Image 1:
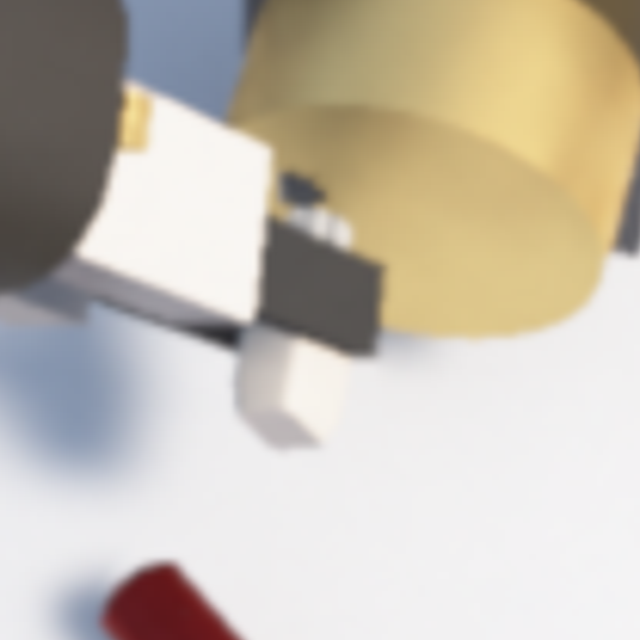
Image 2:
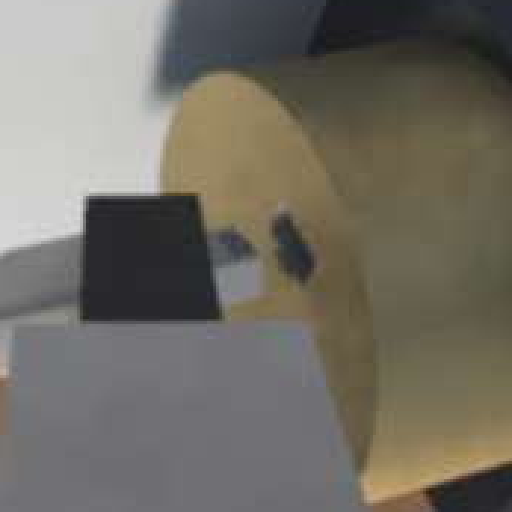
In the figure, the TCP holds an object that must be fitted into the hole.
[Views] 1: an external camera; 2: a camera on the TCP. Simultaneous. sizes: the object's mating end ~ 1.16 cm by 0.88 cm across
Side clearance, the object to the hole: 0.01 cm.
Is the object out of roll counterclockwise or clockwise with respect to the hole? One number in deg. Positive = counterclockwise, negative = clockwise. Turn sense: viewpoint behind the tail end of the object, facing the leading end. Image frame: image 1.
28
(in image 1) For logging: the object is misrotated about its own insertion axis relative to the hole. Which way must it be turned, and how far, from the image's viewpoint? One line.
clockwise 28 degrees
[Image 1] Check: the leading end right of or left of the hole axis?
Right
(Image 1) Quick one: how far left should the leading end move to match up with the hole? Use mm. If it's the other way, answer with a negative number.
5.9
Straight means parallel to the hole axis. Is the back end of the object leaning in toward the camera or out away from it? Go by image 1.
away
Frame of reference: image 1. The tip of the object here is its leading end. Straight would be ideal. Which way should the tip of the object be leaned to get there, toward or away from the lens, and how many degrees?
Away from the lens, 2°
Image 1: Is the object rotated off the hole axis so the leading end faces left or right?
Left
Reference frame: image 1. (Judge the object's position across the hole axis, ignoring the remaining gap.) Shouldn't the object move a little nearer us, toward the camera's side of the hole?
Yes
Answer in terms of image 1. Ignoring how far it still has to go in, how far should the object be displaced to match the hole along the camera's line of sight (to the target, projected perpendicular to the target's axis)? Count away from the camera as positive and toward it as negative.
-1.5 mm
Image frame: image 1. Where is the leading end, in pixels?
(319,224)
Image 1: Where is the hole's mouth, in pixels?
(296,190)
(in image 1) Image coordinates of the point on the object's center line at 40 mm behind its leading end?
(283,419)
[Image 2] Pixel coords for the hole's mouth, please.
(292,244)
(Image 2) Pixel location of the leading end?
(249,259)
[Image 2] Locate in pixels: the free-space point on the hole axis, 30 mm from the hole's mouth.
(106,286)
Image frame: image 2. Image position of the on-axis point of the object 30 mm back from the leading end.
(64,303)
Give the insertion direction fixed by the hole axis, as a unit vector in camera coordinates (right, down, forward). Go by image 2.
[0.95, -0.21, 0.23]
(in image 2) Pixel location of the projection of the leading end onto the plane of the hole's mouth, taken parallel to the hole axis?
(275,253)
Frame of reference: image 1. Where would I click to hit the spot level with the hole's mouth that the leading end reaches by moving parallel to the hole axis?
(325,204)
